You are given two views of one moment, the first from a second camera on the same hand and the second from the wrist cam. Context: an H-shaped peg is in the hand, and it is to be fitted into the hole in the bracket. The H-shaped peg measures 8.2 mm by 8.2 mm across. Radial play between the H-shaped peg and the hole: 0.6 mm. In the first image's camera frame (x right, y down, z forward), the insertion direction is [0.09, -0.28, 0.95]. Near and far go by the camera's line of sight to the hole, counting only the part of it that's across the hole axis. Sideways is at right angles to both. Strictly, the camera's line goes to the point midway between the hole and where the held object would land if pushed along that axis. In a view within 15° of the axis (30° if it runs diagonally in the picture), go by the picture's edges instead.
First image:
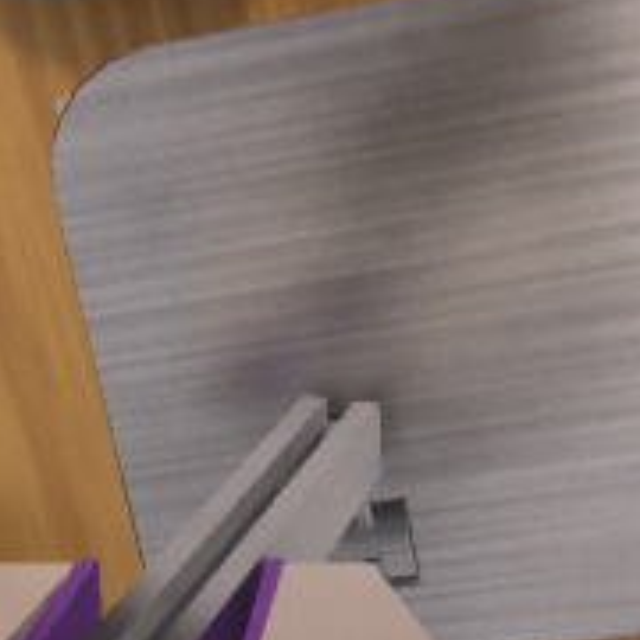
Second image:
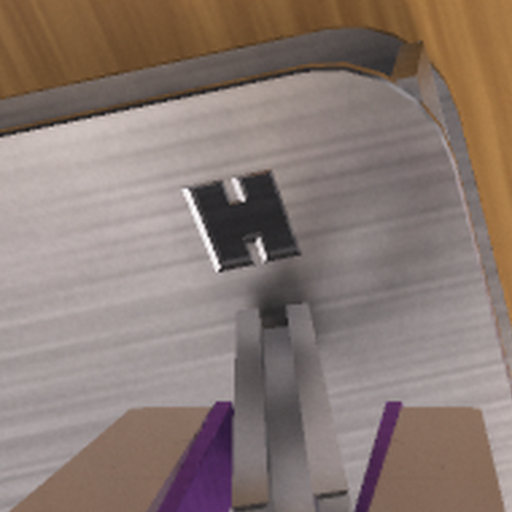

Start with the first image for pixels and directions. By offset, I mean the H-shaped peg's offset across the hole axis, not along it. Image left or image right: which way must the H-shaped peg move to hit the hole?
Image right
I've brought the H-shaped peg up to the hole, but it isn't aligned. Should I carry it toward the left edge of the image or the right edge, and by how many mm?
The right edge, 6.4 mm
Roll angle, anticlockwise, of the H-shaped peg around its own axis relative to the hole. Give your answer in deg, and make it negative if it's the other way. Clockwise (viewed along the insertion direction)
-10
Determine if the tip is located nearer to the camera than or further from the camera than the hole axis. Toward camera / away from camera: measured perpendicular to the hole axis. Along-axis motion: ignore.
Nearer
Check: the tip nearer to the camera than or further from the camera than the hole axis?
Nearer
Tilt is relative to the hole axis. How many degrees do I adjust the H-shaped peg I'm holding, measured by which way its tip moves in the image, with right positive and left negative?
-8°
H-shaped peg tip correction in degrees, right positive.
-8
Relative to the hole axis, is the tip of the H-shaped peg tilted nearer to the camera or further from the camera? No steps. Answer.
Nearer
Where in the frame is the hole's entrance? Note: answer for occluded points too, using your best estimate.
(367, 547)
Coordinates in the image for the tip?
(343, 434)
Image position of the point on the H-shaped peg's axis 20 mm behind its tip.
(272, 525)
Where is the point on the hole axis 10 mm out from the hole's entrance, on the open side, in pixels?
(356, 583)
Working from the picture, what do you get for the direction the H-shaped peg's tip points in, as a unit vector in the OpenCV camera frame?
[0.30, -0.41, 0.86]
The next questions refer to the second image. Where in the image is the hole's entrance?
(243, 222)
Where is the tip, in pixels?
(278, 339)
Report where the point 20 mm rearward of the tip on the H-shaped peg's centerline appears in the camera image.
(283, 394)
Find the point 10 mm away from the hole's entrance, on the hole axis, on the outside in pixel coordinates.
(225, 253)
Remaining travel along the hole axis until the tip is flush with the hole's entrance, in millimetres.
2.9 mm
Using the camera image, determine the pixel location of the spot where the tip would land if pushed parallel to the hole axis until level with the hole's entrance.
(281, 329)
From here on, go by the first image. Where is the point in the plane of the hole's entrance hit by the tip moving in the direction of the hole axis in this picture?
(347, 426)
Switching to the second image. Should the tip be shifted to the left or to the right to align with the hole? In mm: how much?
8.7 mm left
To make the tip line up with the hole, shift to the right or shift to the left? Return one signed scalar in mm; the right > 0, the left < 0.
-8.7
